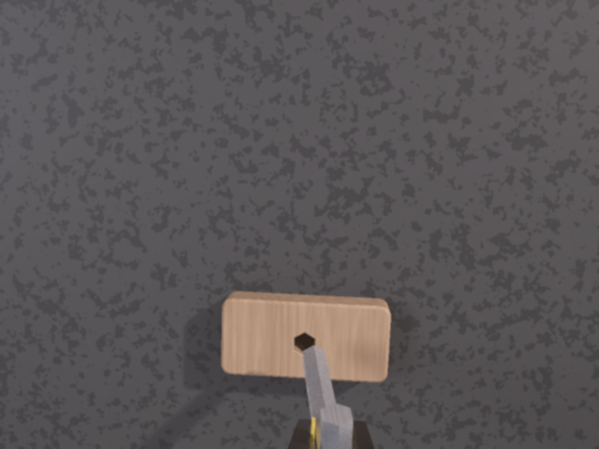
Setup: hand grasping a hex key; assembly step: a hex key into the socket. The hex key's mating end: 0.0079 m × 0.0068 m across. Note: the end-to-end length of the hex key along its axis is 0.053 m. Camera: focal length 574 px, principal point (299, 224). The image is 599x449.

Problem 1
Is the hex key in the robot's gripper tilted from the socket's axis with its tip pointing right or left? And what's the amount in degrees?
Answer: Left, 9°

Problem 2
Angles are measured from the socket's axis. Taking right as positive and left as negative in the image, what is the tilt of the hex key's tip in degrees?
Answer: -9°

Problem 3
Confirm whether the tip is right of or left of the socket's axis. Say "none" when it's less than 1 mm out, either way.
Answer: Right

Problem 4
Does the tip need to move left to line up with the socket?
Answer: Yes

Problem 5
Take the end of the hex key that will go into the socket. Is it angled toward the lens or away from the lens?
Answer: Toward the lens

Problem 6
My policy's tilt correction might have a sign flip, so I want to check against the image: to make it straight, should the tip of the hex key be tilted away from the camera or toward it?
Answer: The tip should be tilted away from the camera.

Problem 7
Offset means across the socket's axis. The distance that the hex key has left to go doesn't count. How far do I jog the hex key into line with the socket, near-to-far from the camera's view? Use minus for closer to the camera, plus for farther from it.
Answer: +1.5 mm

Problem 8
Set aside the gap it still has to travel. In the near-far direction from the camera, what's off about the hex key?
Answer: It's too near the camera.

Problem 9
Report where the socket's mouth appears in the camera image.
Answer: (304, 344)

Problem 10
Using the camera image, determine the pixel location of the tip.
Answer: (313, 355)

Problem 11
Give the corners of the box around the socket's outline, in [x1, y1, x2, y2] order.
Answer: [293, 333, 315, 355]

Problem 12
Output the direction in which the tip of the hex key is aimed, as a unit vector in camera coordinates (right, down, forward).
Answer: [-0.08, -0.36, 0.93]

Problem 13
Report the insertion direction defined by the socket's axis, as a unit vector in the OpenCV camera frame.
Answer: [0.06, -0.14, 0.99]

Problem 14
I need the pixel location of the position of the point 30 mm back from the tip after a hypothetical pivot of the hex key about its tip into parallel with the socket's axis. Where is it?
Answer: (309, 396)

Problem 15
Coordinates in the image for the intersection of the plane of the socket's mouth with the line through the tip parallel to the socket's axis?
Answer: (314, 341)
